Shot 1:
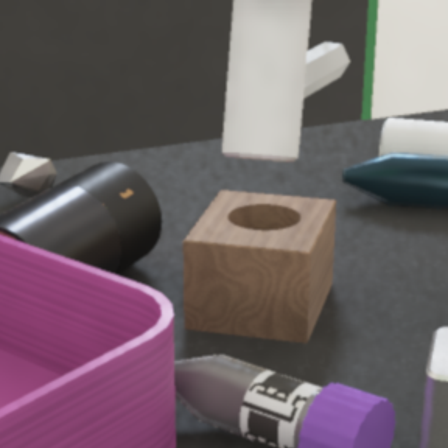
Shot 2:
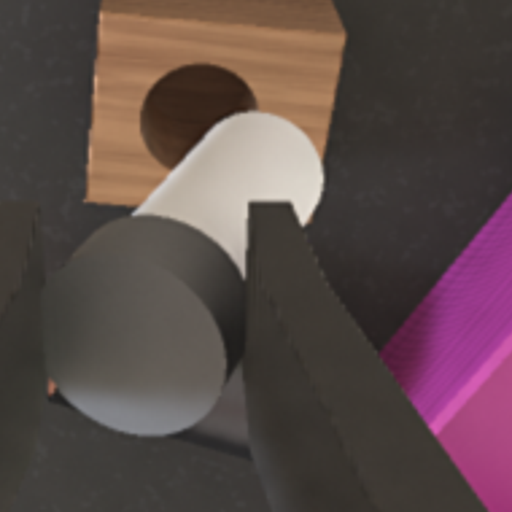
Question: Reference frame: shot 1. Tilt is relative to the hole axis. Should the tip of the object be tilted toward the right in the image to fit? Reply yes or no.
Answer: yes
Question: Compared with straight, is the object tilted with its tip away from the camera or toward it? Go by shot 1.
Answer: It's tilted with its tip toward the camera.
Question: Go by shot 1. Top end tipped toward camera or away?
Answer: away
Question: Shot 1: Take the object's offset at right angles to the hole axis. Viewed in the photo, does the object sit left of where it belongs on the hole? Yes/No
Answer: Yes
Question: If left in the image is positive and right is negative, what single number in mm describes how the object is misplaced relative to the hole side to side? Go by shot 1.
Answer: +2 mm
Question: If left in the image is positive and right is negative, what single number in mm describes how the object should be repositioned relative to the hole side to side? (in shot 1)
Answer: -2 mm
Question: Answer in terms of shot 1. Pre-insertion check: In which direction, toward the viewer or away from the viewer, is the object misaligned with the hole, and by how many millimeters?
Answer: Toward the viewer, 9 mm
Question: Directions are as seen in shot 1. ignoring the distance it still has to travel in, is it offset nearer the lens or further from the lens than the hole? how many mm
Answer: nearer the lens, 9 mm
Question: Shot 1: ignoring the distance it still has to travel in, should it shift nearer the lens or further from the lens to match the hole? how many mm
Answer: further from the lens, 9 mm
